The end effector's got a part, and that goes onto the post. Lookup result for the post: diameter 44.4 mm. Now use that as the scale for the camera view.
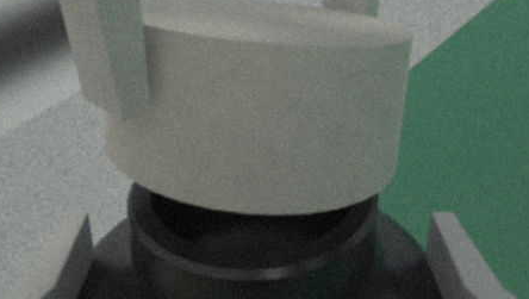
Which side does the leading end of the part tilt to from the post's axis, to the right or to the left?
Left
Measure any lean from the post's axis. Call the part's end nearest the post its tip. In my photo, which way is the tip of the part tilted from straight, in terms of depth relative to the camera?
Toward the camera
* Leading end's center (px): (251,139)
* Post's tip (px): (252,180)
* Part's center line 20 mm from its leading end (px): (261,28)
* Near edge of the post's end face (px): (255,269)
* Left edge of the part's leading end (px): (110,129)
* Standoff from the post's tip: 8 mm
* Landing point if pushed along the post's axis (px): (252,180)
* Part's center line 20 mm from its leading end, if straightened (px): (248,31)
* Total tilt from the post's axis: 9°
